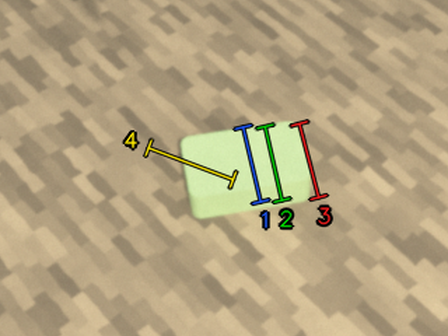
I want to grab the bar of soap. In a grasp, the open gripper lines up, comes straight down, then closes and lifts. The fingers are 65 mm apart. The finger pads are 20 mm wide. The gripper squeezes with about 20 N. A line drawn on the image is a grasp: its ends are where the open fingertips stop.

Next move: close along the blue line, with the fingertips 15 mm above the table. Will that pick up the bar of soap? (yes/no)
yes
